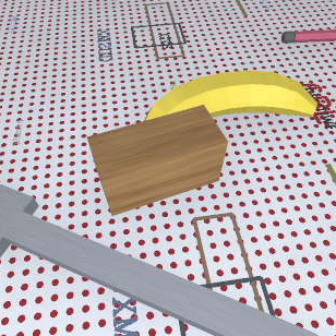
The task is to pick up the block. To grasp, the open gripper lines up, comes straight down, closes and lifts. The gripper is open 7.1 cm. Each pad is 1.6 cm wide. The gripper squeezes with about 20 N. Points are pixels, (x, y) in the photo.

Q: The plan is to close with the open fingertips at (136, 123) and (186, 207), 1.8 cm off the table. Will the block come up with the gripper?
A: Yes.
